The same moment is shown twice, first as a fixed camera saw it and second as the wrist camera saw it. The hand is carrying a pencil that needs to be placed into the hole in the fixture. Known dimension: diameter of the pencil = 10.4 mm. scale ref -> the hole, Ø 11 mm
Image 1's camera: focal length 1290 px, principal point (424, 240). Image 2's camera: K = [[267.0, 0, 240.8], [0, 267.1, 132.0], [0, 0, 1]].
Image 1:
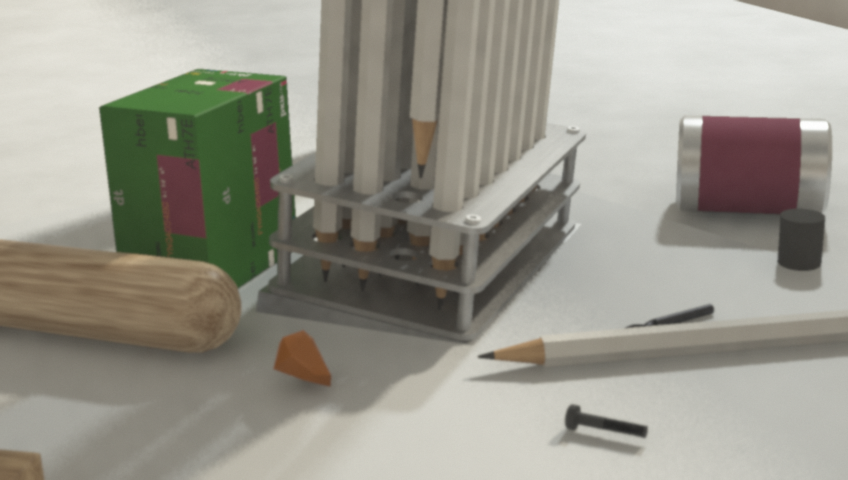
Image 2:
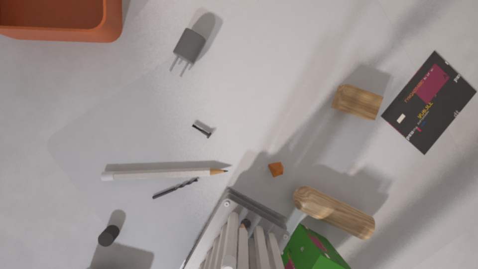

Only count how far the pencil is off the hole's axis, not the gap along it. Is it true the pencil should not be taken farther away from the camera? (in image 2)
No

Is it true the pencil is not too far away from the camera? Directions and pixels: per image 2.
Yes

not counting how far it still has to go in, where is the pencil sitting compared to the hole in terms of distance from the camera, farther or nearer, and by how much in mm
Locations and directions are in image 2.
nearer, 4.3 mm

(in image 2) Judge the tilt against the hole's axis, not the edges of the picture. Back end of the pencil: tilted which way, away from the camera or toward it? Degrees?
Away from the camera, 1.7°

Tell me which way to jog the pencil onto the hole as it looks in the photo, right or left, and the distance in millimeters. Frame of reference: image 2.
Right, 3.5 millimeters

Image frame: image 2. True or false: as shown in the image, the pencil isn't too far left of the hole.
False

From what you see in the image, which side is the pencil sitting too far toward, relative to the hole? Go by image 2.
The left
